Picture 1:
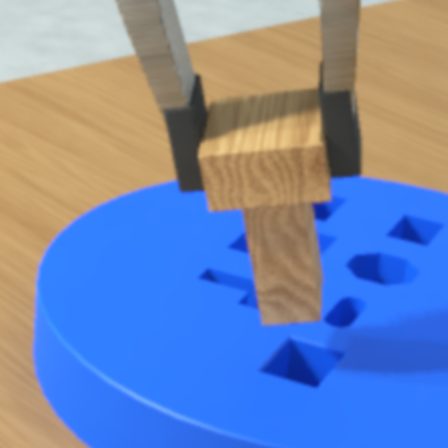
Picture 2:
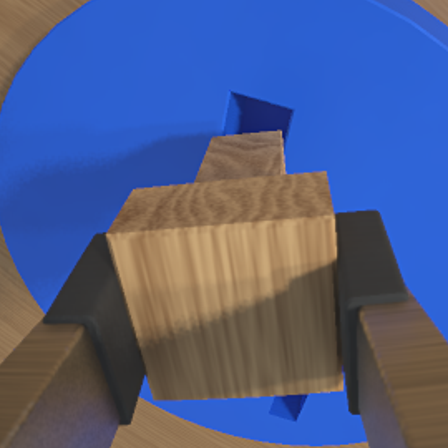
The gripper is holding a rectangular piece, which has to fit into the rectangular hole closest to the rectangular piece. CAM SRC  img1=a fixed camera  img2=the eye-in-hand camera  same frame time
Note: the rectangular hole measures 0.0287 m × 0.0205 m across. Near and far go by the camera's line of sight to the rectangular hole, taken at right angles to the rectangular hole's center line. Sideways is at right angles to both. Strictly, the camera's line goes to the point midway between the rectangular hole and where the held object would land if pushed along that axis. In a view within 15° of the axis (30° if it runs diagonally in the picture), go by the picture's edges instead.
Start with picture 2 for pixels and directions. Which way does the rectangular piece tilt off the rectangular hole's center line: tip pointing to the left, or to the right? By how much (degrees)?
Left, 6.7 degrees

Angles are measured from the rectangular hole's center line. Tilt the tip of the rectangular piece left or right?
Right

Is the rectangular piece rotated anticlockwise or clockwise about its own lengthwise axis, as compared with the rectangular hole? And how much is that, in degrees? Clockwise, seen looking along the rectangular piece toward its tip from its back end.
Anticlockwise, 19.0 degrees

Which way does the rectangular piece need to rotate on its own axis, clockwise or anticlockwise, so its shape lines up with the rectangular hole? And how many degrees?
Clockwise, 19.0 degrees

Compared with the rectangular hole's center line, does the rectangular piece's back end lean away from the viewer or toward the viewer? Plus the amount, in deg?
Toward, 13.4 degrees

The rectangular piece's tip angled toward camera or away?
away
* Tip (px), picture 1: (293, 302)
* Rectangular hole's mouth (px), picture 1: (303, 361)
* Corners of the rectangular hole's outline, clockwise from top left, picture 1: (291, 336), (345, 351), (316, 387), (260, 370)
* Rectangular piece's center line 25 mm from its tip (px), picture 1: (283, 241)
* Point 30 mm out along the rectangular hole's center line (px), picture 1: (312, 283)
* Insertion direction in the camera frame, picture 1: [-0.06, 0.93, 0.35]
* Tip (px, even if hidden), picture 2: (252, 177)
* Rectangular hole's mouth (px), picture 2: (252, 140)
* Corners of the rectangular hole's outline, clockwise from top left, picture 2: (230, 92), (291, 110), (273, 184), (216, 167)
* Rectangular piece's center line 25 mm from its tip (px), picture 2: (247, 213)
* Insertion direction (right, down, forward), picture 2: [0.21, -0.55, 0.81]
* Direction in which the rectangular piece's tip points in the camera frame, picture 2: [0.00, -0.43, 0.90]
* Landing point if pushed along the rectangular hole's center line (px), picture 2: (269, 145)
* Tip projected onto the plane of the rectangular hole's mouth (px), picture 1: (287, 356)

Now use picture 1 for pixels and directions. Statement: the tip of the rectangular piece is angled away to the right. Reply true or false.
true

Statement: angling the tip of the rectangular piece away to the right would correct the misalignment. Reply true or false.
false

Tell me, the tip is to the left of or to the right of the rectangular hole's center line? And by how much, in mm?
Left, 6 mm

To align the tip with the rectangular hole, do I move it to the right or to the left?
Right
